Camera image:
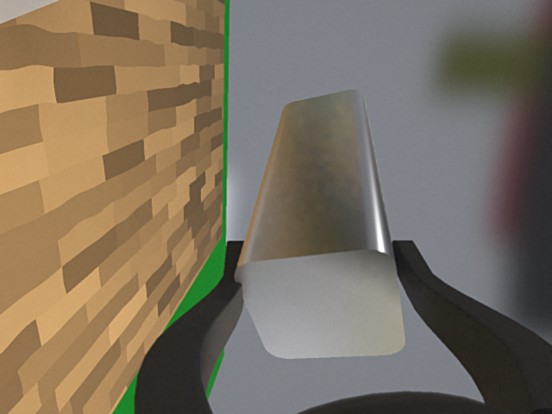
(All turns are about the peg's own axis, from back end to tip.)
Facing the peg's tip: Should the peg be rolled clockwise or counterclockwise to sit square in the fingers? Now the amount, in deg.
counterclockwise, 17°
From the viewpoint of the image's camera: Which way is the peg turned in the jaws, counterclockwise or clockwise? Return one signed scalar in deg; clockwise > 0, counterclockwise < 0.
-17
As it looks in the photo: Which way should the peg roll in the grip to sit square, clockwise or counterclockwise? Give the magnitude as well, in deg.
clockwise, 17°
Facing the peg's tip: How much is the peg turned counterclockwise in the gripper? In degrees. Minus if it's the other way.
-17
